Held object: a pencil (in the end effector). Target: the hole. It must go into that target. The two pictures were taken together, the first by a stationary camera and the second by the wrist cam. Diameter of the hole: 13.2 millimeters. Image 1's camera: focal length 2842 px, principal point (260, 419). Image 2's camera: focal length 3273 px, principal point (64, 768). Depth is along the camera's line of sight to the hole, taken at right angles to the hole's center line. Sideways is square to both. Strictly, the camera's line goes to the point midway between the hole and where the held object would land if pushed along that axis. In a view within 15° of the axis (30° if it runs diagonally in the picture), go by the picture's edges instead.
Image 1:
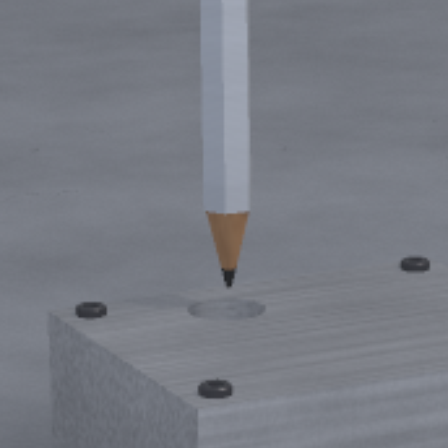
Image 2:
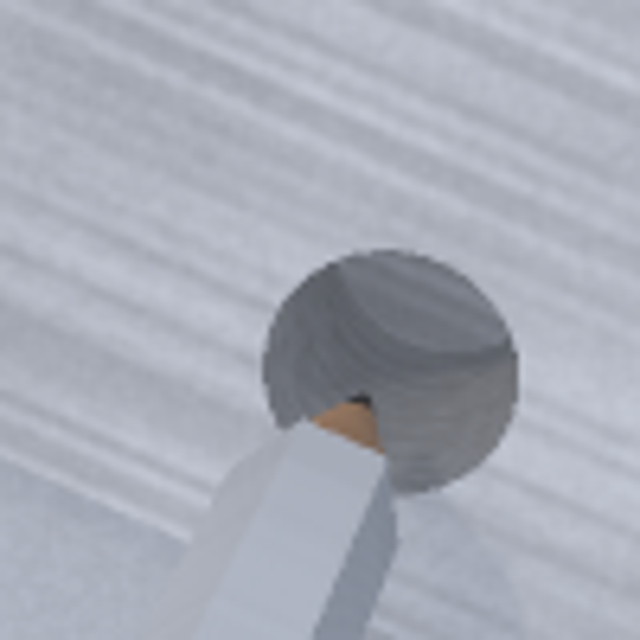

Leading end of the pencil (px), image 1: (229, 286)
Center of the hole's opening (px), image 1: (226, 309)
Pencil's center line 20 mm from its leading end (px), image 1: (227, 168)
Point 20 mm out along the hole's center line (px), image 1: (224, 191)
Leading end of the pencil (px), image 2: (362, 402)
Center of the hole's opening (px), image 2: (390, 375)
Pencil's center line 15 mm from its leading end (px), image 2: (308, 519)
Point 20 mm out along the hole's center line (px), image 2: (320, 528)
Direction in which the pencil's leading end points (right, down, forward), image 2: [0.24, -0.45, 0.86]
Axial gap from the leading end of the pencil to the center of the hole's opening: 4 mm
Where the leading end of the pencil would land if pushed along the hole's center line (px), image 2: (374, 376)
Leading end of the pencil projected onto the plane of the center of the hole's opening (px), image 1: (229, 308)

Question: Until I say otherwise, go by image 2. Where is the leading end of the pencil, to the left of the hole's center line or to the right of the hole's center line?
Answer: Left

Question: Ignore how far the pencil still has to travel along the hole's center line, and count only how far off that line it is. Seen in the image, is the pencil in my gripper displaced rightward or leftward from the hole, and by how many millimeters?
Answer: Leftward, 1 mm
